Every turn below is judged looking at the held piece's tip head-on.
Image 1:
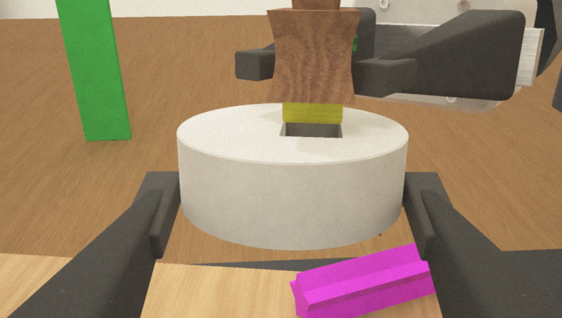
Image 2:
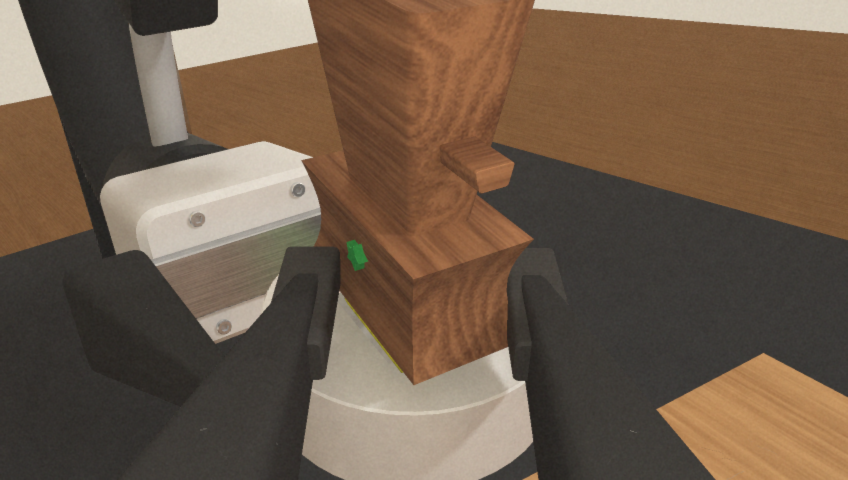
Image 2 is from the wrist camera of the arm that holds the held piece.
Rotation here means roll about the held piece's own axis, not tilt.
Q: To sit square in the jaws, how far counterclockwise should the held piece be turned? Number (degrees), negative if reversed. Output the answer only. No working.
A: 30
